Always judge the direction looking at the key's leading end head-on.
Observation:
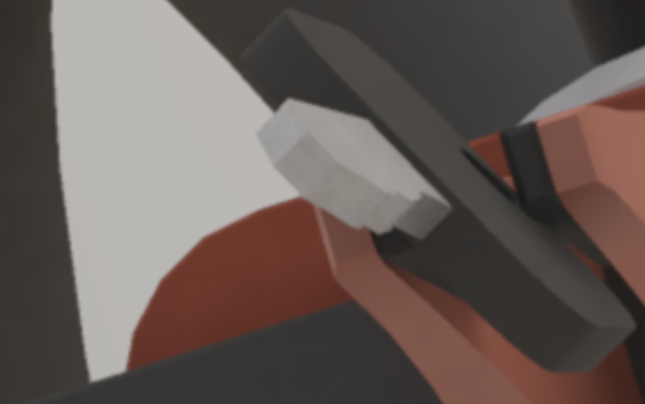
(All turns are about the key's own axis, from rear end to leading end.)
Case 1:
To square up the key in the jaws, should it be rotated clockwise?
yes
